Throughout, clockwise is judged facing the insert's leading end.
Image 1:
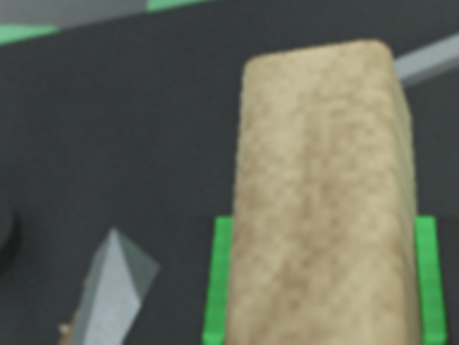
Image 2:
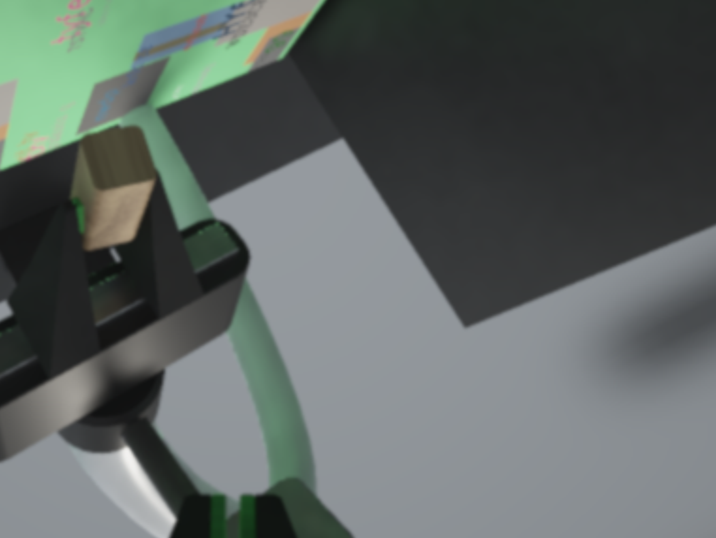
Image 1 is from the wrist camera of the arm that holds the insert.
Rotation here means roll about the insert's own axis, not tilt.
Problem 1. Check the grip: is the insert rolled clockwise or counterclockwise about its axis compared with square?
clockwise

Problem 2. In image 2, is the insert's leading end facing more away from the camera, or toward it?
toward
